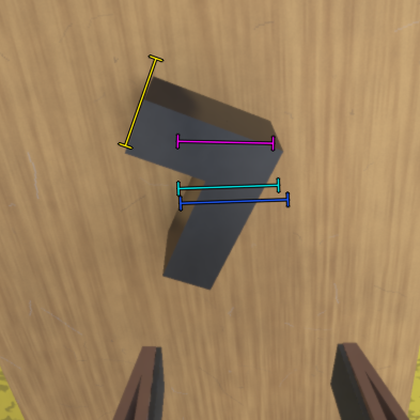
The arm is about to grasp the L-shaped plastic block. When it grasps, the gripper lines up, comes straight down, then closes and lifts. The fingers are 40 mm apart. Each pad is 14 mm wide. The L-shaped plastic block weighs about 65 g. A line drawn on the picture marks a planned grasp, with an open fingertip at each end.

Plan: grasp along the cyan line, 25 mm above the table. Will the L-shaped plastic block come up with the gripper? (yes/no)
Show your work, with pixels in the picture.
Open fingertips: (178, 188) and (278, 185)
Way in: clear.
The fingers overlap it by 6 mm from their tips.
Width at the pads: 29 mm
Once gripped, the pads press on it about 15° from head-on.
Weight: about 65 g
Center of mass: (205, 176), 9 mm horizontally from the middle of where it's gripped
The pads can hold that.
Answer: yes
